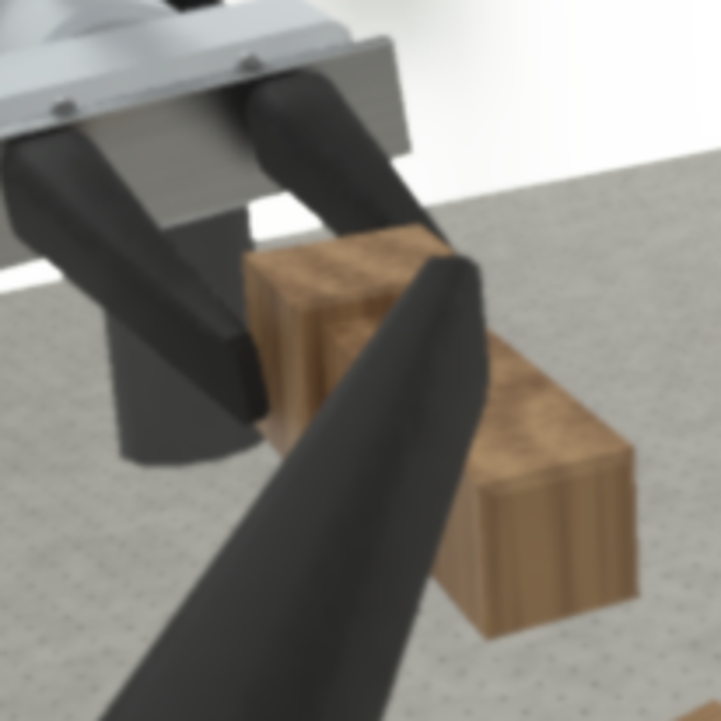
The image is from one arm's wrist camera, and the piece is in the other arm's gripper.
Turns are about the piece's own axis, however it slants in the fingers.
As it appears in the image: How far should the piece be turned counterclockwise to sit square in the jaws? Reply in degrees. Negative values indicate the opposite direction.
7
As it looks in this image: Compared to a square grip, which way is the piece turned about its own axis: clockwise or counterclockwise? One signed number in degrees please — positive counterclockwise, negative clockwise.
-7
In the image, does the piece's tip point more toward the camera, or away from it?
Toward
